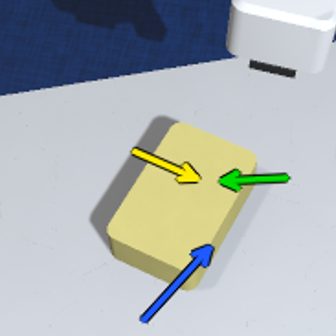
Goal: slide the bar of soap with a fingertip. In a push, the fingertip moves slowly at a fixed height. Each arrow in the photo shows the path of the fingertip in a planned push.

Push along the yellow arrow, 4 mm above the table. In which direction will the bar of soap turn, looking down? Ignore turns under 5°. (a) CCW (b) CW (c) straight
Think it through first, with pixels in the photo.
The push goes from [134, 151] to [195, 178].
In the photo, it goes mostly right.
The center of mass is at [184, 204]. Projected to the push's height, it's at [184, 212].
The push's line passes above the center of mass.
Pushing right, above the center of mass, turns it clockwise.
Answer: b
